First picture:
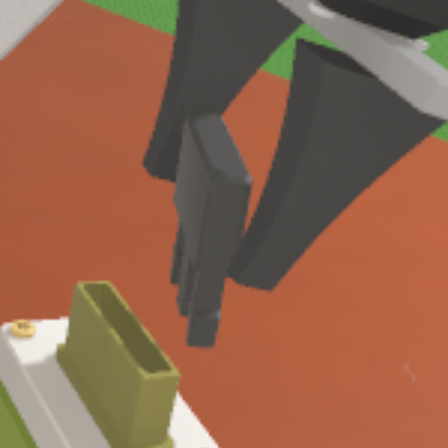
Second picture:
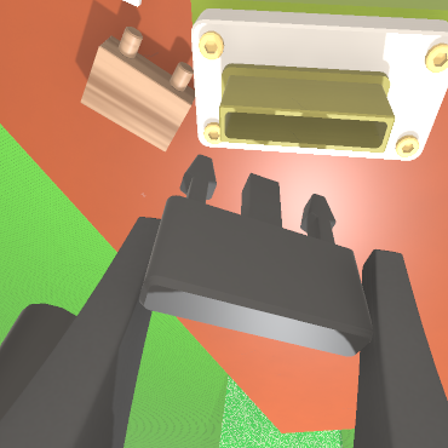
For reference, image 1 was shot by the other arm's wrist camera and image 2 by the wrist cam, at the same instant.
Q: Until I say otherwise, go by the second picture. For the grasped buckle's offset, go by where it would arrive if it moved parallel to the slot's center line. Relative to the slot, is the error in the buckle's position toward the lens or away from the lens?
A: Away from the lens

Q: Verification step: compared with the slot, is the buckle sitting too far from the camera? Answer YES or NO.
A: YES

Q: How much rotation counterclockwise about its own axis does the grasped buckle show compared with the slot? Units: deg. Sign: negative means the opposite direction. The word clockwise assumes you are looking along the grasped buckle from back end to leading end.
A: -19

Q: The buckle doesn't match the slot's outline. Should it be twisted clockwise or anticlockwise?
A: anticlockwise

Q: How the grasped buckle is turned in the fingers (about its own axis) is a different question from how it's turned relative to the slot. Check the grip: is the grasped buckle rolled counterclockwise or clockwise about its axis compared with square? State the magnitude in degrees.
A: 17 deg clockwise

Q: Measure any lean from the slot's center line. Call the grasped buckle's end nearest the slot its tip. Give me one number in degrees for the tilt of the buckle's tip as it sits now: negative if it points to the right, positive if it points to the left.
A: +4°

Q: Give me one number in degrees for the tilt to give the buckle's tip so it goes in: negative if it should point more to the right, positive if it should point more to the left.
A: -4°

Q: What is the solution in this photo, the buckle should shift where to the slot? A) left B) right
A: B

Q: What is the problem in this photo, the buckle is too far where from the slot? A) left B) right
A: A
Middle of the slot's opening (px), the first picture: [125, 325]
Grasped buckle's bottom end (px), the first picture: [190, 311]
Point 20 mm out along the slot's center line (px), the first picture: [138, 249]
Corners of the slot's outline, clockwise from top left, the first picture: [81, 284], [106, 282], [173, 370], [145, 373]
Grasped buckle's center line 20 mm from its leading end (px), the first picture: [203, 229]
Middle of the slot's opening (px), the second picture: [303, 130]
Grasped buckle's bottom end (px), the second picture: [260, 185]
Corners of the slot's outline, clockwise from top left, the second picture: [224, 111], [388, 122], [380, 148], [224, 138]
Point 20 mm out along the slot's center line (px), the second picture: [305, 177]
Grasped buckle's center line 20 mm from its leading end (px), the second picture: [260, 242]
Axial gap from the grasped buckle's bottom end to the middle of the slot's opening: 9 mm
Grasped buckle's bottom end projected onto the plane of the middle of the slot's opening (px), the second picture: [262, 166]
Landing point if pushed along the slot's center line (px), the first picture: [183, 343]

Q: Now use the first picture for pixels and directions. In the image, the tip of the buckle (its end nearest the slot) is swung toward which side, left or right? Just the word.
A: right

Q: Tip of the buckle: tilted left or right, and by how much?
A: Right by 2°
